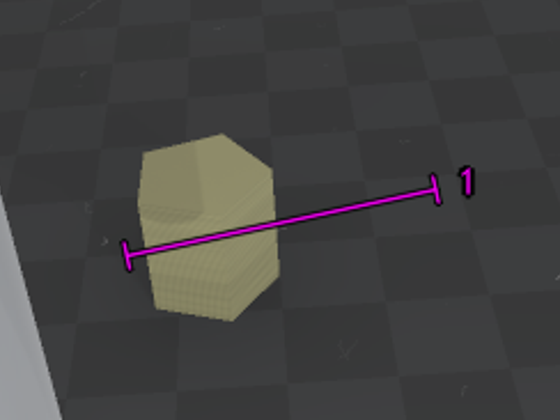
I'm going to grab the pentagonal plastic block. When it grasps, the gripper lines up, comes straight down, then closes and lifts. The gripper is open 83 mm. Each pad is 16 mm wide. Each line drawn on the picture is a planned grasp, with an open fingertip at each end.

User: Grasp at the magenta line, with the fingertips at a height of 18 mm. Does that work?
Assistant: Yes.
